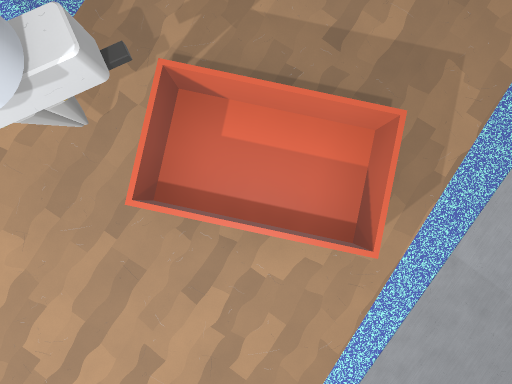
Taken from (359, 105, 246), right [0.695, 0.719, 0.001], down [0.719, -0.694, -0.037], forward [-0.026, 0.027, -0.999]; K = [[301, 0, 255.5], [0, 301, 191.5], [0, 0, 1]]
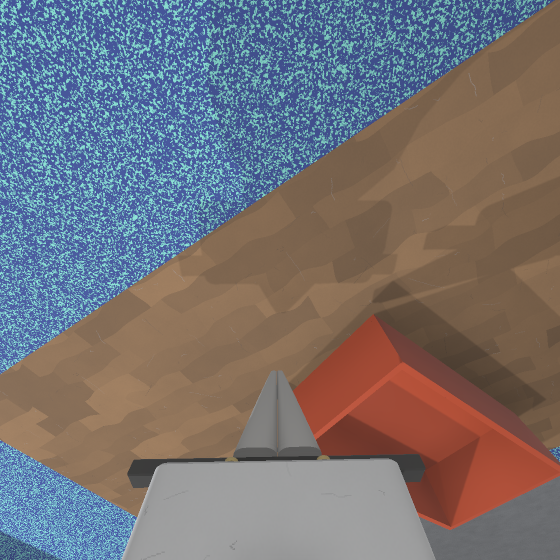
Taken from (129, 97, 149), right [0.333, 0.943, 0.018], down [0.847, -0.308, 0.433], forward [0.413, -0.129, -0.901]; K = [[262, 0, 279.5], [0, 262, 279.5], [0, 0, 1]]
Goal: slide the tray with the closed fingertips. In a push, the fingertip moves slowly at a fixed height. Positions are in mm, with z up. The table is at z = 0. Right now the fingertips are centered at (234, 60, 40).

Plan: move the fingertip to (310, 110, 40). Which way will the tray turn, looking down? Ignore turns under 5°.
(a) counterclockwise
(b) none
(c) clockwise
b
